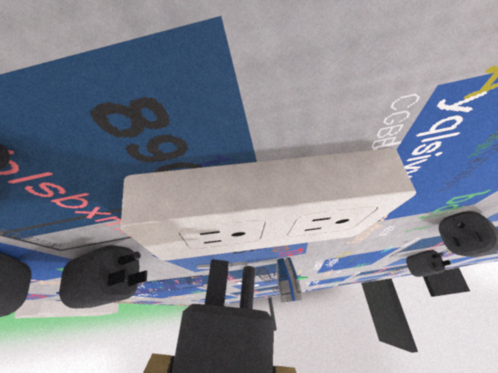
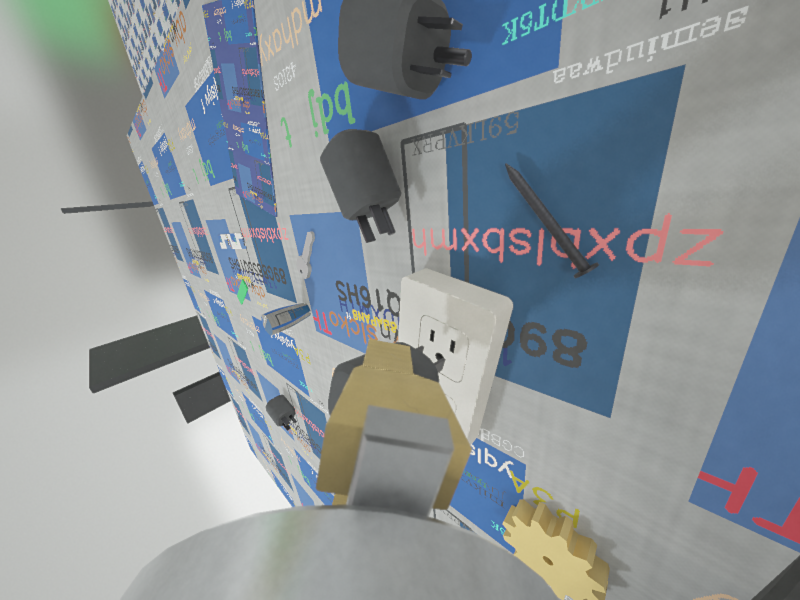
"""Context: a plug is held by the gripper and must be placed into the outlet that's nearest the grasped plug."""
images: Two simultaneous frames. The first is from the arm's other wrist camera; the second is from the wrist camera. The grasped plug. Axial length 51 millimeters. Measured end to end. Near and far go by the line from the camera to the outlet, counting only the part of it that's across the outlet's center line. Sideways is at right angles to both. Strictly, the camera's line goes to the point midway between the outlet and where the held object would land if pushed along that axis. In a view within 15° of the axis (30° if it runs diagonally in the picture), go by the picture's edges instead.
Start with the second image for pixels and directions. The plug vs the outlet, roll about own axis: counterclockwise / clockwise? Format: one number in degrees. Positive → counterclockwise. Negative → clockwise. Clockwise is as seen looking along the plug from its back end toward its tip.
-2
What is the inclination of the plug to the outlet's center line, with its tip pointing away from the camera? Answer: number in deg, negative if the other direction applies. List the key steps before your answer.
If it were straight, the plug would be seen about 50° from end-on
It's seen about 39° from end-on
Its back end leans 50 - 39 = 11° toward the camera, so its tip points away from the camera
So: 11
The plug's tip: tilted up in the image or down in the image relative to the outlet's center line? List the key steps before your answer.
Tip at (429,366)
10 mm back along its center line: (418,372)
If it were straight, that would be at (417,376)
The difference has a component of 2.2 px up in the image
At about 2.18 px/mm, that's 2.2 / 2.18 = 1.0 mm
Its back end leans asin(1.0 / 10) = 6° that way, so its tip points down in the image
So: down
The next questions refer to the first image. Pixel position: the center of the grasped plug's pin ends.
(233,265)
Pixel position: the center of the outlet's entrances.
(224,236)
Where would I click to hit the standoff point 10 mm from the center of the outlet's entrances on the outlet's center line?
(226,260)
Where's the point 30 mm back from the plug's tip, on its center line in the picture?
(224,358)
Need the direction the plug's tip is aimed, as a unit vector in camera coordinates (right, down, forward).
[0.09, -0.89, 0.46]
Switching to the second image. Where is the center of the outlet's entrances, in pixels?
(440,348)
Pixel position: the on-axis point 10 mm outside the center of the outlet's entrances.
(429,357)
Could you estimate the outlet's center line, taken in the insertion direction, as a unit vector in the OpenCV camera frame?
[0.67, -0.33, 0.66]
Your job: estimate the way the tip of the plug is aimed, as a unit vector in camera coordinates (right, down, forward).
[0.63, -0.13, 0.76]
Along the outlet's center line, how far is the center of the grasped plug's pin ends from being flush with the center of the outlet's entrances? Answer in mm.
12.4 mm
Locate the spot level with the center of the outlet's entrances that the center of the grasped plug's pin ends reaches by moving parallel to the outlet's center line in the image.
(443,354)
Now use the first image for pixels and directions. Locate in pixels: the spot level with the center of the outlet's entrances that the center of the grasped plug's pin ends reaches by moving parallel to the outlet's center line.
(230,233)
